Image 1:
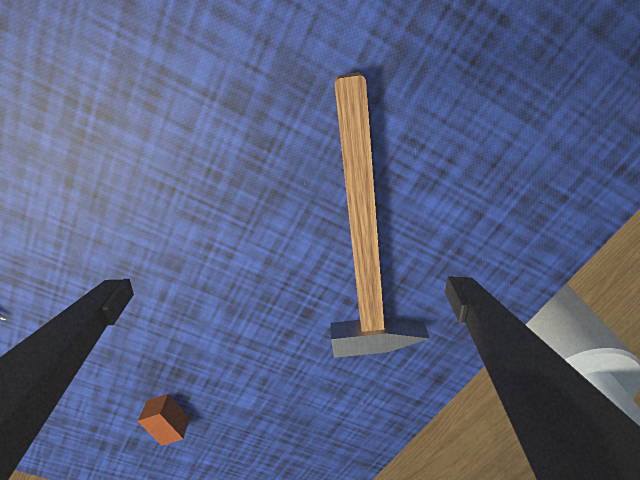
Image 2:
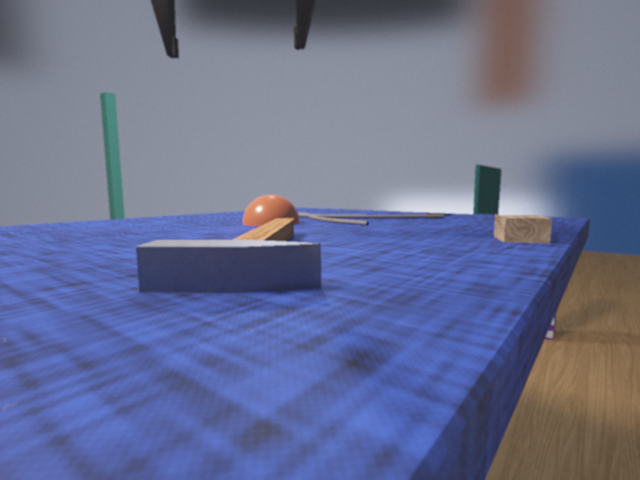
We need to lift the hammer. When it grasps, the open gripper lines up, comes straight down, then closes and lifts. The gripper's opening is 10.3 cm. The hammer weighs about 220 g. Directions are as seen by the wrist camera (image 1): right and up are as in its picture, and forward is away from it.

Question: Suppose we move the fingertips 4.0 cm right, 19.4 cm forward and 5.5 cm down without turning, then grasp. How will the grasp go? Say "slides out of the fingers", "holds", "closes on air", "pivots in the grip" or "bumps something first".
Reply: holds

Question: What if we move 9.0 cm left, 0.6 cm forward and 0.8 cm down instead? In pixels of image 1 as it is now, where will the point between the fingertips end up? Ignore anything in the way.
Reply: (27, 305)

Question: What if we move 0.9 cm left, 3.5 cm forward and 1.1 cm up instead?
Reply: (274, 249)
